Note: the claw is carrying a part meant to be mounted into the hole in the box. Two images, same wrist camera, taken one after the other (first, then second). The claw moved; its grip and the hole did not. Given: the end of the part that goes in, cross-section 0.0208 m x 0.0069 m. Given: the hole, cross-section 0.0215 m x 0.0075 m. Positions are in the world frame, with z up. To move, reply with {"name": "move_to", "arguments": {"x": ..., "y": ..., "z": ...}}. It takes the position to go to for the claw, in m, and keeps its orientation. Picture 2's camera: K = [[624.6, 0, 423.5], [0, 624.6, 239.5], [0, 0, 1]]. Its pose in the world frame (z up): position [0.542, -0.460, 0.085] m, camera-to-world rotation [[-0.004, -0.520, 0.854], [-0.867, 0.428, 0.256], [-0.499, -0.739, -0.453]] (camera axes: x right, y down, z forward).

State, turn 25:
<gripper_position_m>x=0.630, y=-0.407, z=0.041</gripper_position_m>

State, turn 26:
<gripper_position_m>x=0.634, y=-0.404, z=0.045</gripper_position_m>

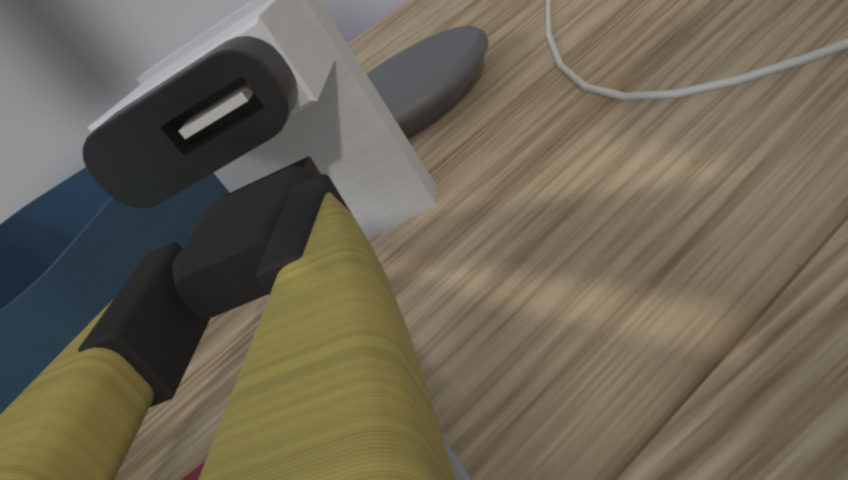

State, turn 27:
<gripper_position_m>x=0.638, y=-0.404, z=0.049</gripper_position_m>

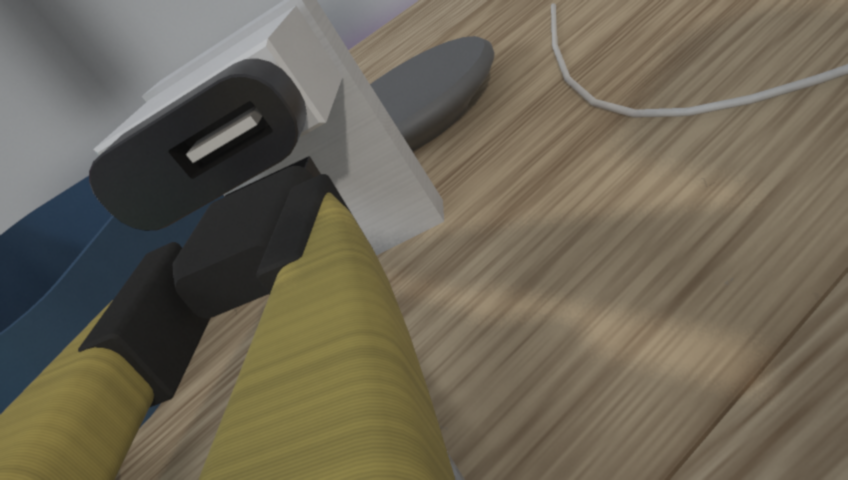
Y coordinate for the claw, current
-0.404
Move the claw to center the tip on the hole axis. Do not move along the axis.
{"name": "move_to", "arguments": {"x": 0.638, "y": -0.400, "z": 0.063}}
